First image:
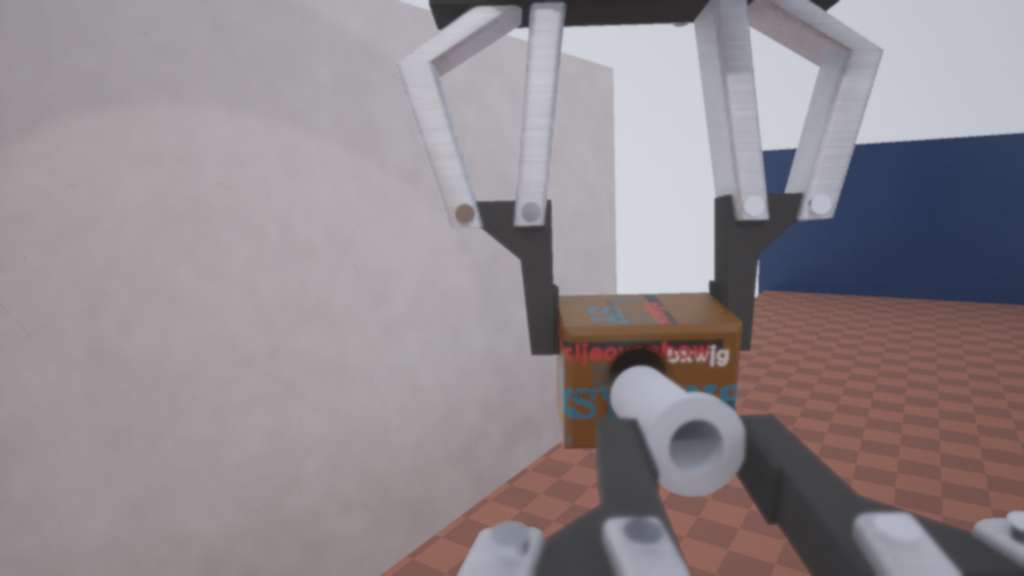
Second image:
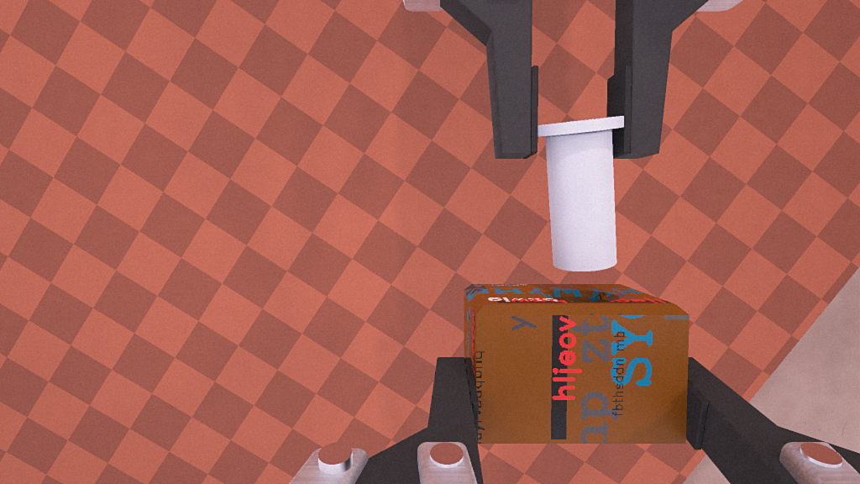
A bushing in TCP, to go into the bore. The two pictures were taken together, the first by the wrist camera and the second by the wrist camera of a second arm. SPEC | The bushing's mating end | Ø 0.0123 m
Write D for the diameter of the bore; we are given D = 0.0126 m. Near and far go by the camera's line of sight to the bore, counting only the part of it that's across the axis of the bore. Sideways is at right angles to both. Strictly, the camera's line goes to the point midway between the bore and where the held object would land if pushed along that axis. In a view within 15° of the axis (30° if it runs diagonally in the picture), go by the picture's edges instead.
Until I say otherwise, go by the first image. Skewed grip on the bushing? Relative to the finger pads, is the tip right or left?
Left
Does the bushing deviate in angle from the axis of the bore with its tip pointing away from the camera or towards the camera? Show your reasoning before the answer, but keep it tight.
Tip at (639, 395)
20 mm back along its center line: (676, 429)
If it were straight, that would be at (663, 446)
The difference has a component of 9.2 px towards the camera
At about 5.16 px/mm, that's 9.2 / 5.16 = 1.8 mm
Its tail end leans asin(1.8 / 20) = 5° that way, so its tip points away from the camera
=> Away
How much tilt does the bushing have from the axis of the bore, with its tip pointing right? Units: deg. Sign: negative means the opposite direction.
-10
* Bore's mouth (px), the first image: (639, 377)
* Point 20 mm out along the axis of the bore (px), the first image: (661, 422)
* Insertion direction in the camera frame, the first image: [0.01, -0.26, 0.96]
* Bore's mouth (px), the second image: (579, 295)
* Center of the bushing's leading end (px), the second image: (584, 262)
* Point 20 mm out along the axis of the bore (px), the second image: (581, 195)
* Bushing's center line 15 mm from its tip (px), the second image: (580, 189)
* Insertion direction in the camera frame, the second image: [0.00, 1.00, 0.05]
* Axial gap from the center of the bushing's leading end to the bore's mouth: 6.5 mm
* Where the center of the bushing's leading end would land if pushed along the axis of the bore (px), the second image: (583, 294)
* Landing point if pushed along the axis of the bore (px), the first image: (633, 382)
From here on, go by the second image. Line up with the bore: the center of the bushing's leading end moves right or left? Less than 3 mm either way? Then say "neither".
neither
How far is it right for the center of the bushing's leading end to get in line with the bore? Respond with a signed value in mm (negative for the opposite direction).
-0.8
